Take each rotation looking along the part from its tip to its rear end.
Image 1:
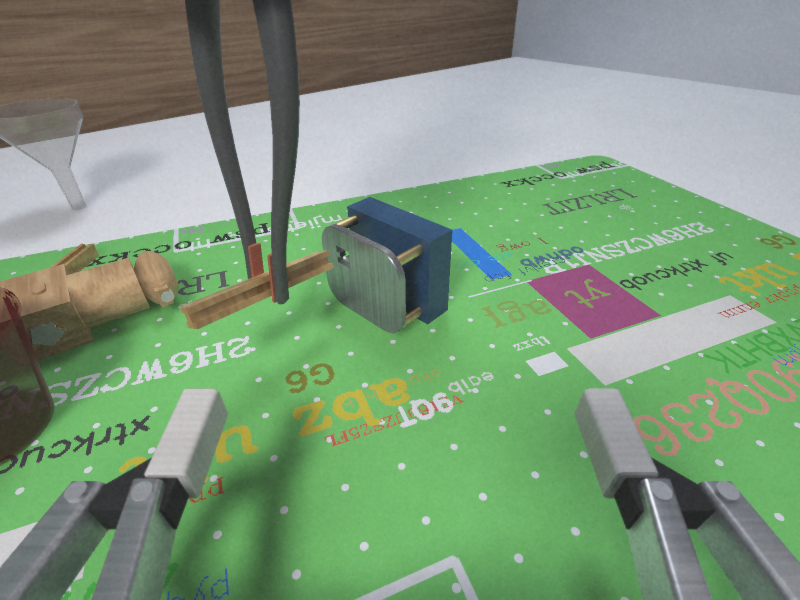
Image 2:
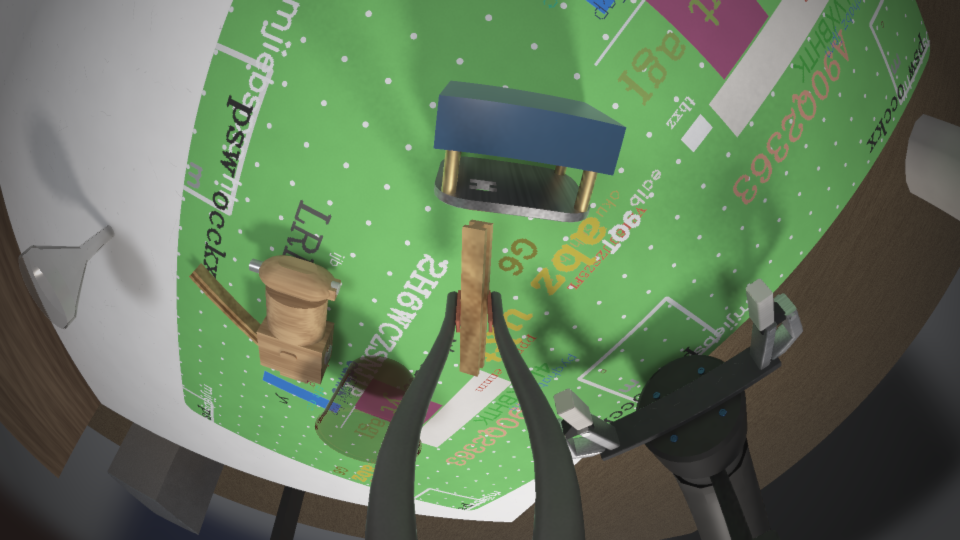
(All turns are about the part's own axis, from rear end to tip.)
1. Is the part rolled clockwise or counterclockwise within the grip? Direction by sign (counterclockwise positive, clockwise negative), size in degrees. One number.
-22
